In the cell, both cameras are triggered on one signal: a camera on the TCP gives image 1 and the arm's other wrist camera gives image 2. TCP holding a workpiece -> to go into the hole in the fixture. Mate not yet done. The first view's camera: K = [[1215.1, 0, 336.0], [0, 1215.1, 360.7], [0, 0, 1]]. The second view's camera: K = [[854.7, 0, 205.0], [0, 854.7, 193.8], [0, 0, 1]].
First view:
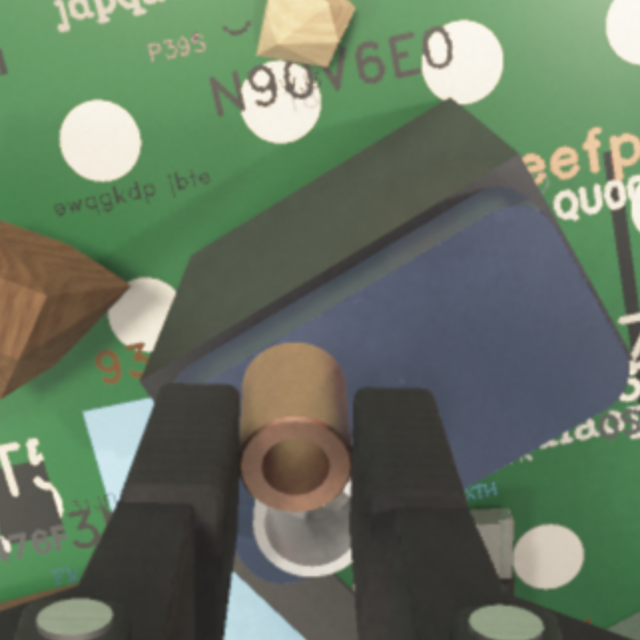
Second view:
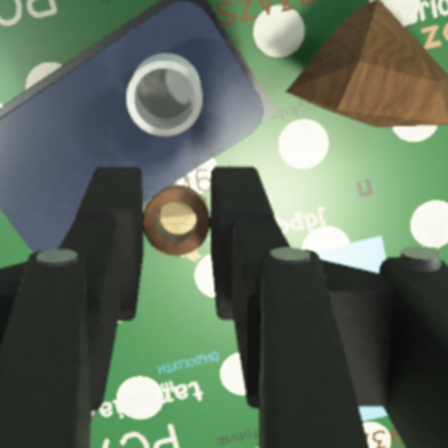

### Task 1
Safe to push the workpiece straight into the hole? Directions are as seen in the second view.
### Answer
No. Tilt the workpiece's back end 11 deg toward the bottom of the picture, pivoting on its leading end. Shift the workpiece 3 mm to the left and 21 mm toward the top of the picture. Then push it straight in.
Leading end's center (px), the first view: [294, 388]
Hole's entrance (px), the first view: [311, 523]
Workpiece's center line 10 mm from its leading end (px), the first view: [295, 434]
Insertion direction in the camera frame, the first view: [-0.02, -0.30, 0.95]
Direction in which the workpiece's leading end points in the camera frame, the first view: [-0.04, -0.48, 0.87]
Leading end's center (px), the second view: [178, 215]
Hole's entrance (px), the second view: [164, 98]
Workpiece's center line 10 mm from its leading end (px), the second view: [177, 219]
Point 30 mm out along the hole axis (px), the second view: [161, 123]
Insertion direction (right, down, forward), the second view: [-0.03, -0.24, 0.97]
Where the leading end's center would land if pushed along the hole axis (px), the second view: [178, 203]
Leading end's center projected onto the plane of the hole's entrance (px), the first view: [294, 364]
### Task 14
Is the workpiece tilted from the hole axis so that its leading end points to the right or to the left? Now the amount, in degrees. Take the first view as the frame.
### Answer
1 deg left
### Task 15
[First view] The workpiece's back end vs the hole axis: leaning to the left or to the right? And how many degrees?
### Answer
1 deg right
